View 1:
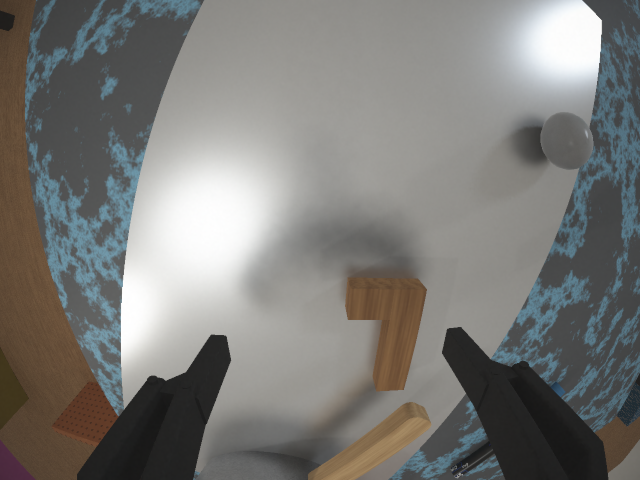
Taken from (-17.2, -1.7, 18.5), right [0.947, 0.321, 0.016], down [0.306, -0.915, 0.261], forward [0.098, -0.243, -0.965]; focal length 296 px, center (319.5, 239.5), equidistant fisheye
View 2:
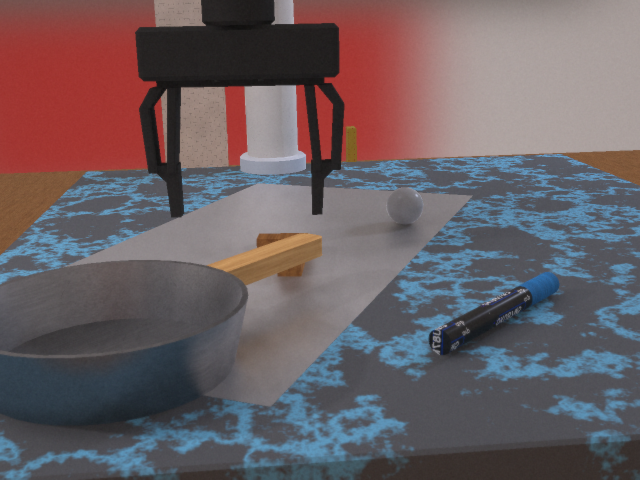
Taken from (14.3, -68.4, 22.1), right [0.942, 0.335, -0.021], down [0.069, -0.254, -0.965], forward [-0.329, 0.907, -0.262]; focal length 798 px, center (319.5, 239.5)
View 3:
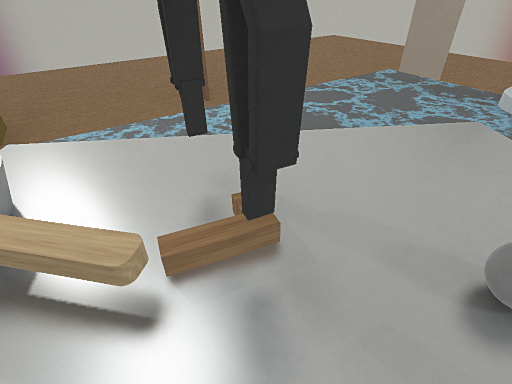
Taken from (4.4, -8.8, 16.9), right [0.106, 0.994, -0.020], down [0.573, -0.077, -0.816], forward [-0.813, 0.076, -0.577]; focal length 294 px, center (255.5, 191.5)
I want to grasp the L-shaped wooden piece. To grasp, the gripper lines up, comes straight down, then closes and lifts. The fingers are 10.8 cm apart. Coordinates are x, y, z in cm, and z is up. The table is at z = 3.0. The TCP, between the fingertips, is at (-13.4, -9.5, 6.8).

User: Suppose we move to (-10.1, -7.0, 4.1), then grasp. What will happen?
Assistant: It's held firmly, and lifts cleanly.
